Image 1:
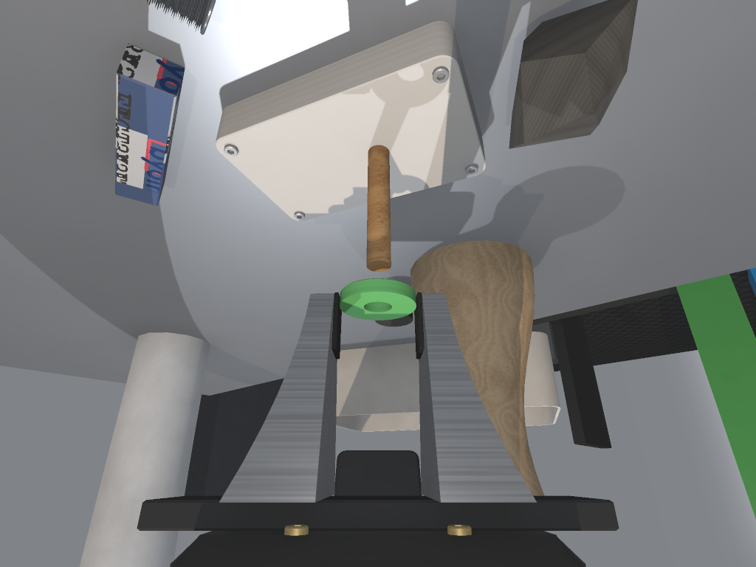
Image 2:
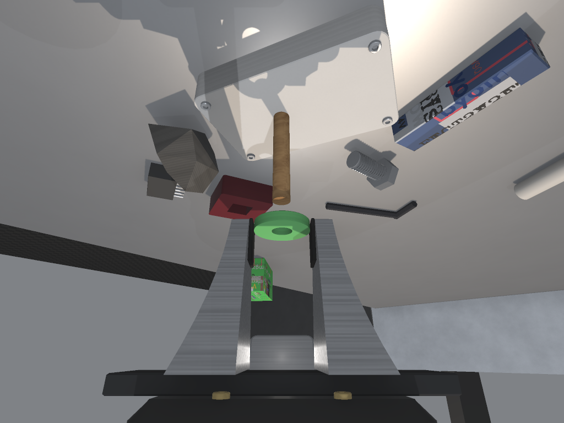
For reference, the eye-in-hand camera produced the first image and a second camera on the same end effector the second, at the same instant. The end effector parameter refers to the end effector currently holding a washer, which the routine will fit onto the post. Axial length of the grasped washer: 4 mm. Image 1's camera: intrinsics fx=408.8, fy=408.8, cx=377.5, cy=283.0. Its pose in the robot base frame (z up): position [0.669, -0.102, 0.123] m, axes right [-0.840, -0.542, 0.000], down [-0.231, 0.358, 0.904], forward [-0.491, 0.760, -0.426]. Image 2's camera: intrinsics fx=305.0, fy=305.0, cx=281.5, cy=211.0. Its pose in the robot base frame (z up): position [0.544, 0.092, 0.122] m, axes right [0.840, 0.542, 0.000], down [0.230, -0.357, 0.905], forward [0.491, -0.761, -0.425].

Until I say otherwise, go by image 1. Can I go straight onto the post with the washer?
Yes. It's lined up and straight, so slide it straight on.
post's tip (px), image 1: [378, 266]
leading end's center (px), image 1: [377, 294]
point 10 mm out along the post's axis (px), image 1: [378, 295]
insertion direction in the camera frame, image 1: [0.00, -0.90, 0.43]
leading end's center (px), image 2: [282, 221]
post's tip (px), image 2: [281, 201]
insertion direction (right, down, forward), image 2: [0.00, -0.91, 0.42]
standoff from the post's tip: 9.7 mm
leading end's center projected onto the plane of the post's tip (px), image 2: [281, 201]
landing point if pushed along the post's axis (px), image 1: [377, 266]
